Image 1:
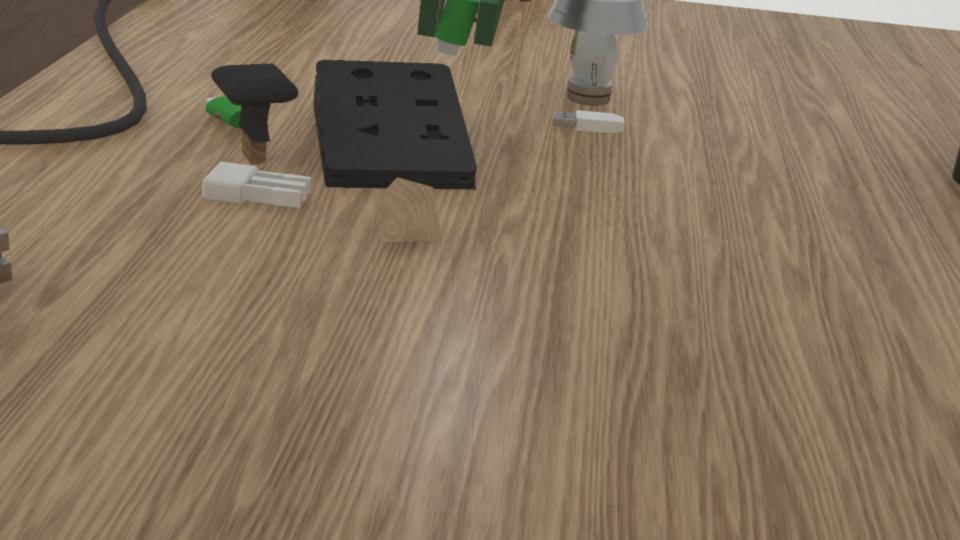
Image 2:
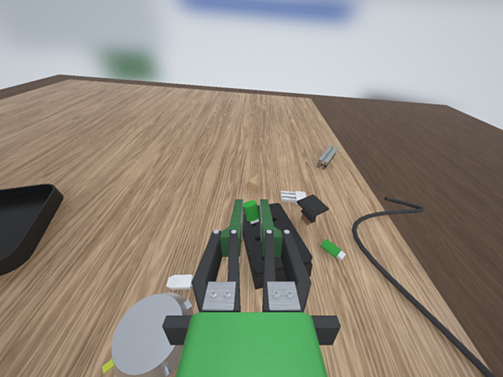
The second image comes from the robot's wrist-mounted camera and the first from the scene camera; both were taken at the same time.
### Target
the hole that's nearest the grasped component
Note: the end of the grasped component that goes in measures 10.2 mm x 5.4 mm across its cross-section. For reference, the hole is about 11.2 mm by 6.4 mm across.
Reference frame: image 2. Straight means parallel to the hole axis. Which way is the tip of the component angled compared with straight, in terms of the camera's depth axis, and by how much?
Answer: Away from the camera, 7°
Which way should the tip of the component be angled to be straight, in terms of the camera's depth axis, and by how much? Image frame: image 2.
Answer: Toward the camera, 7°
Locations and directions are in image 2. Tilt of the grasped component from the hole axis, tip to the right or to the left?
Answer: right
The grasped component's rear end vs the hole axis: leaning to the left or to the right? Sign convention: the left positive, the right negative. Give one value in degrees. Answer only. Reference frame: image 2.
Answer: 12
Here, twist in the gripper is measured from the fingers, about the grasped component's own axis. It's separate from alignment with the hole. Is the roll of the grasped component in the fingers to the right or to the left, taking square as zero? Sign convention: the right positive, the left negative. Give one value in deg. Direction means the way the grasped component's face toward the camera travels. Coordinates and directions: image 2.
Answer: 15
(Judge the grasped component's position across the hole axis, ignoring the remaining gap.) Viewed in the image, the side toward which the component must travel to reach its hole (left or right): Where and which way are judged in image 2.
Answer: Right
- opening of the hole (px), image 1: (427, 102)
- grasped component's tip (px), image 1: (445, 51)
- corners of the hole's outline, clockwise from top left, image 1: (415, 99), (437, 99), (438, 105), (416, 105)
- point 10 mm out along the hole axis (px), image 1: (428, 85)
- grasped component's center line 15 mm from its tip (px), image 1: (455, 24)
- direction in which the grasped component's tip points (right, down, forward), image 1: [-0.33, 0.81, 0.48]
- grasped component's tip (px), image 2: (254, 221)
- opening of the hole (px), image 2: (259, 238)
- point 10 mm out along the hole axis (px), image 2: (259, 232)
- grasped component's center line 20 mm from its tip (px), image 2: (251, 209)
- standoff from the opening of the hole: 29.7 mm
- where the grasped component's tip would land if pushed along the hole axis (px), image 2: (253, 238)
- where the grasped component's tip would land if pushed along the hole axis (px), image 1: (440, 104)
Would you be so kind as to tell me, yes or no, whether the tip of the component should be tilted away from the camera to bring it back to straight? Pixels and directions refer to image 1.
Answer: Yes
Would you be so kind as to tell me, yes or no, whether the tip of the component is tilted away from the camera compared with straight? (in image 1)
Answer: No
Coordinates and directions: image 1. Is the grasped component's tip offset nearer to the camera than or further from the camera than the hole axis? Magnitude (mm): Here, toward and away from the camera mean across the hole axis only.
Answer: 0.9 mm nearer
